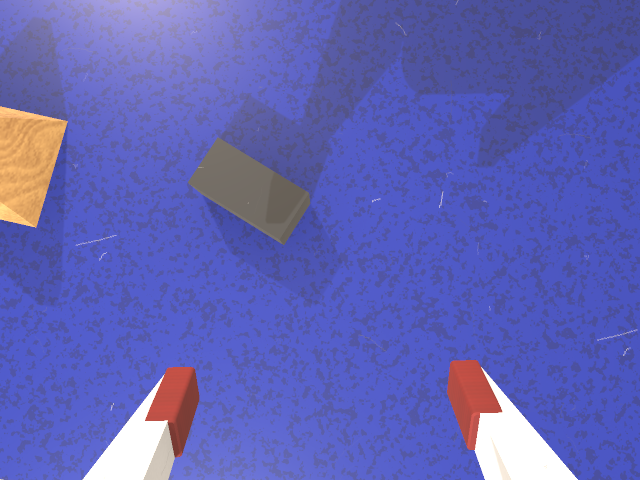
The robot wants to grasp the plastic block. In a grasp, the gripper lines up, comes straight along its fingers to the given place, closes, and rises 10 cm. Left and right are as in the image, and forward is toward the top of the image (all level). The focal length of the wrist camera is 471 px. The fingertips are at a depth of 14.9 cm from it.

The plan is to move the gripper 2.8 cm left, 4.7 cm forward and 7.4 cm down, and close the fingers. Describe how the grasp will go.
A finger catches its edge, and pushes it aside.
